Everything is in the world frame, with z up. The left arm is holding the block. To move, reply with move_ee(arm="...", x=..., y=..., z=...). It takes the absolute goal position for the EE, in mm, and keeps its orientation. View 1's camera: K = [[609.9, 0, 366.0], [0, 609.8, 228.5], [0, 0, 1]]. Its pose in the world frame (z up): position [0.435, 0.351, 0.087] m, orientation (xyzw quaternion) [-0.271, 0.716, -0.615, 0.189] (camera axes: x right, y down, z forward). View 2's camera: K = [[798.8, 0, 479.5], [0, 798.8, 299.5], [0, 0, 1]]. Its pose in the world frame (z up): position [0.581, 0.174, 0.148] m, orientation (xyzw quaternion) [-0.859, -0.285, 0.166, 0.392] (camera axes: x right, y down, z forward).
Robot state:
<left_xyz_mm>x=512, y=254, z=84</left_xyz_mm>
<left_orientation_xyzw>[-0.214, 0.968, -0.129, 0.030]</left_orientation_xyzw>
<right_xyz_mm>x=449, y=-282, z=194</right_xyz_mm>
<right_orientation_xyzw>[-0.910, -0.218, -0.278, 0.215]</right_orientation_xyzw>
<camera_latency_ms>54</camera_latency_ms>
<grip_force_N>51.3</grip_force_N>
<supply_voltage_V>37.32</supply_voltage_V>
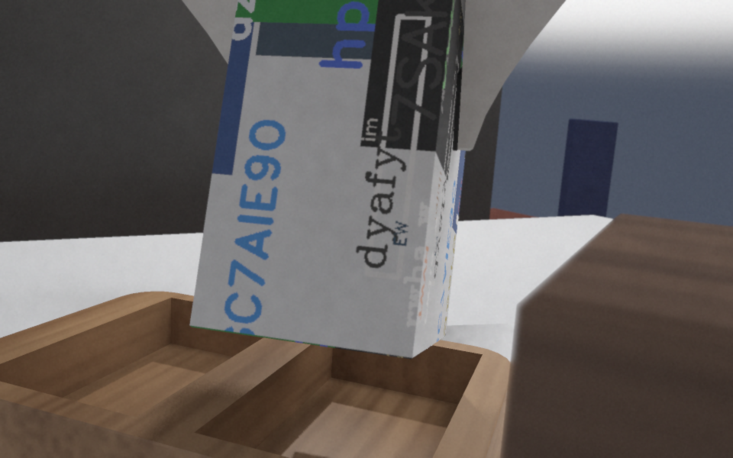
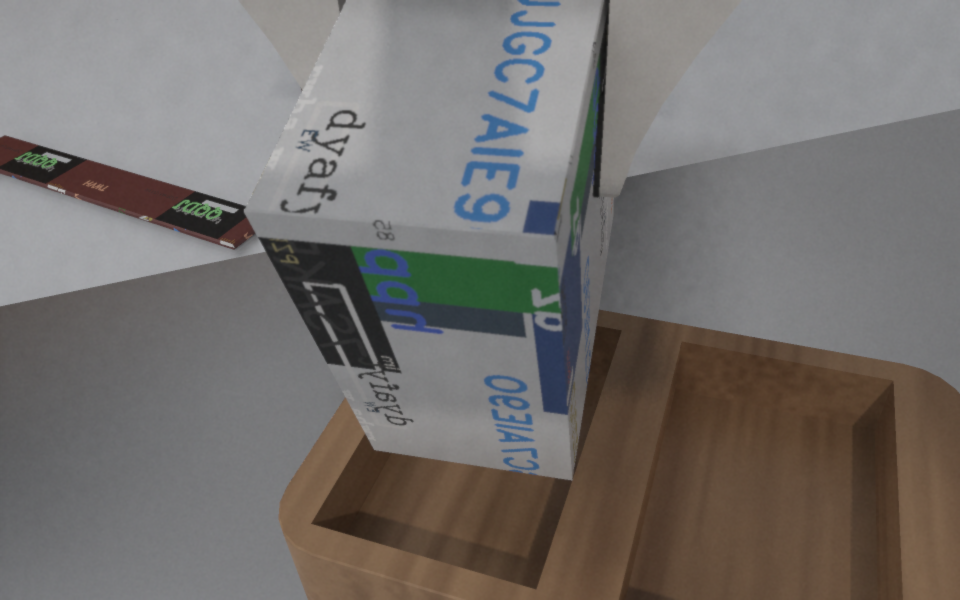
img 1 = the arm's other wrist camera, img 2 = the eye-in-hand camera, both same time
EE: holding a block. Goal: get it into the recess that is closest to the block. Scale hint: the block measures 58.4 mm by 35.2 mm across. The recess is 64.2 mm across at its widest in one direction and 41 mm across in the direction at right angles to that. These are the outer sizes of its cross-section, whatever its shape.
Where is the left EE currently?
x=512, y=254, z=84

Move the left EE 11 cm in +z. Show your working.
Now at x=512, y=254, z=84
Move by x=0, y=0, z=110
x: 512 + 0 = 512
y: 254 + 0 = 254
z: 84 + 110 = 194
Answer: move_ee(arm="left", x=512, y=254, z=194)

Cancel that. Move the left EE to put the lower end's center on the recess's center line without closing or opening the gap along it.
move_ee(arm="left", x=514, y=243, z=84)
